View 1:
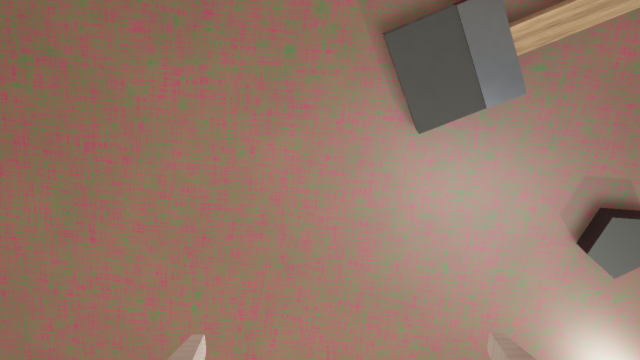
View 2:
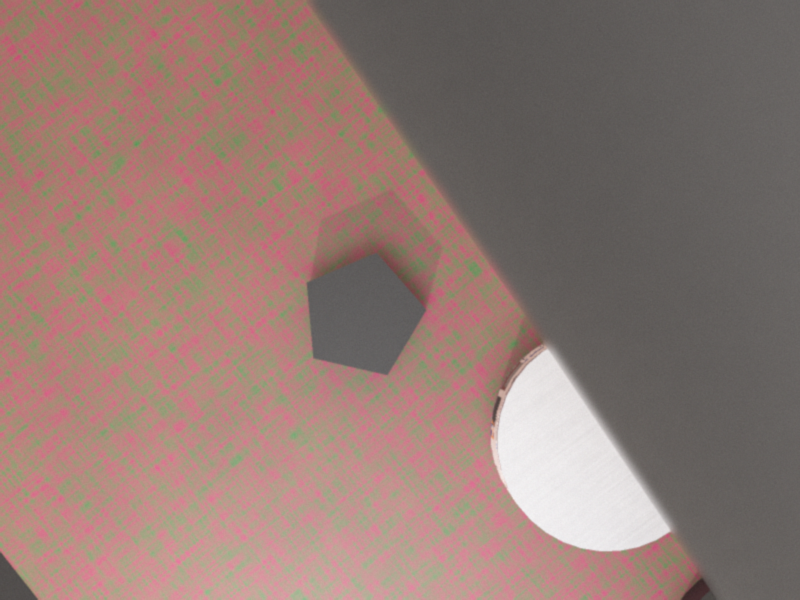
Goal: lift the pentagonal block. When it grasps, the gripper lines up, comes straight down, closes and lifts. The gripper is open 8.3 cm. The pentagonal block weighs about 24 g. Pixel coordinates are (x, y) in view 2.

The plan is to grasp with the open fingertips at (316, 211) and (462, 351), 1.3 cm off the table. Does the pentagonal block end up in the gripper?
Yes
